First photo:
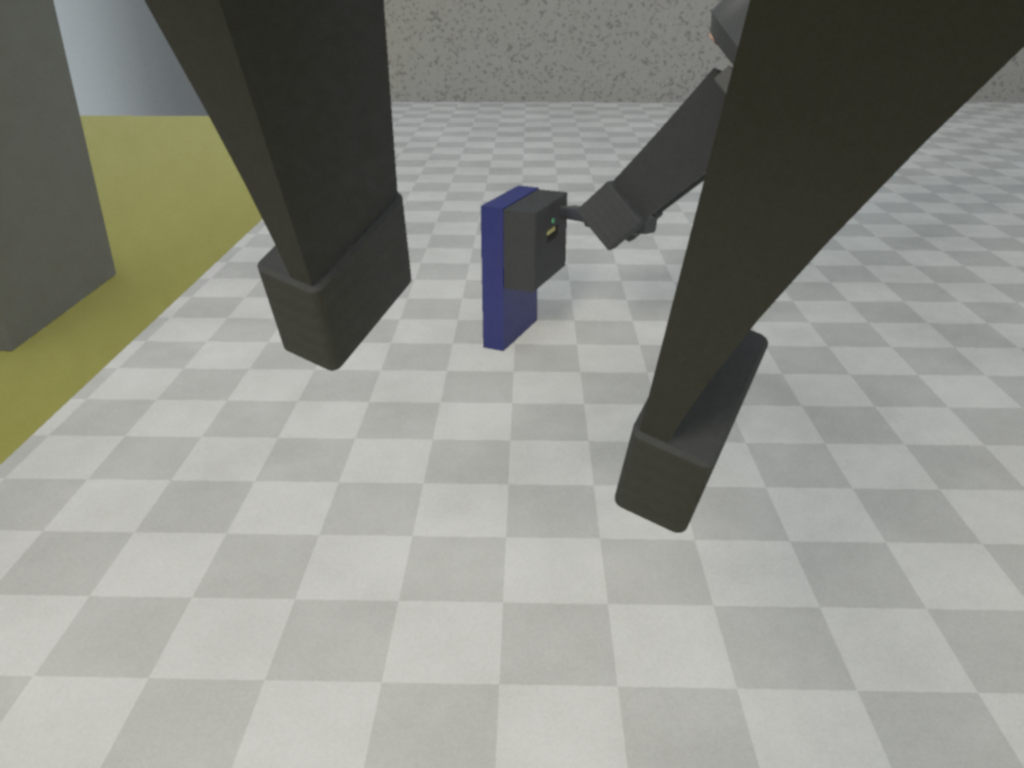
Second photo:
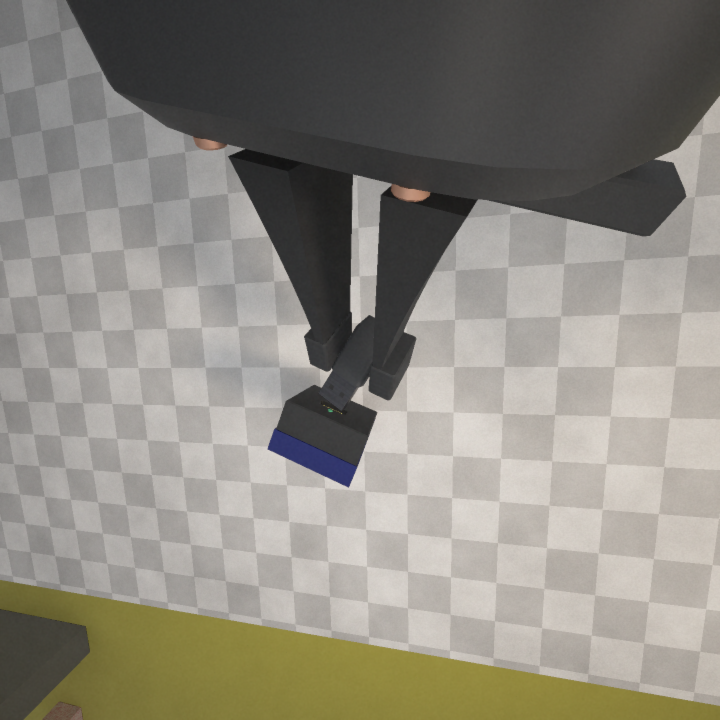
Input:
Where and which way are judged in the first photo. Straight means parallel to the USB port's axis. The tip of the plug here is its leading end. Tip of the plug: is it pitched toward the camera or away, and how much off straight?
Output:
Away, 11°
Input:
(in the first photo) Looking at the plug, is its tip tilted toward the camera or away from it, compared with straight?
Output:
away
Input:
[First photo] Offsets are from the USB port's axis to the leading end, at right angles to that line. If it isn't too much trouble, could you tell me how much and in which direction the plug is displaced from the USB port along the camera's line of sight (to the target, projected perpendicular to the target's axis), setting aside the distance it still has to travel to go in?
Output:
3 mm toward the camera
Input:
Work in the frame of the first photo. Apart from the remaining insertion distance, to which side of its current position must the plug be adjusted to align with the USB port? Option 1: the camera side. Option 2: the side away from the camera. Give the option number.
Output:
2
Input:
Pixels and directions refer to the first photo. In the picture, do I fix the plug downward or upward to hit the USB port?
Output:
Fix it downward in the picture.
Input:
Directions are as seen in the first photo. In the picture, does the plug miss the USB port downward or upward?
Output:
It misses upward in the picture.
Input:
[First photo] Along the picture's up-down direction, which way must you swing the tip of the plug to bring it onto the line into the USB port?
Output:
Downward
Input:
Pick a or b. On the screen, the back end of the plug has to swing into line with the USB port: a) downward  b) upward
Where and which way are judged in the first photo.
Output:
b
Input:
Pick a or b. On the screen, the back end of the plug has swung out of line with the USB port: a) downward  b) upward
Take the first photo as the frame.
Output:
a
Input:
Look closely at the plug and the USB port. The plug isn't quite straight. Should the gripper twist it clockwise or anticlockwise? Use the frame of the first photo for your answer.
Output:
anticlockwise
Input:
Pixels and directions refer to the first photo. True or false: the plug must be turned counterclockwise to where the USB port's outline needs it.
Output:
True
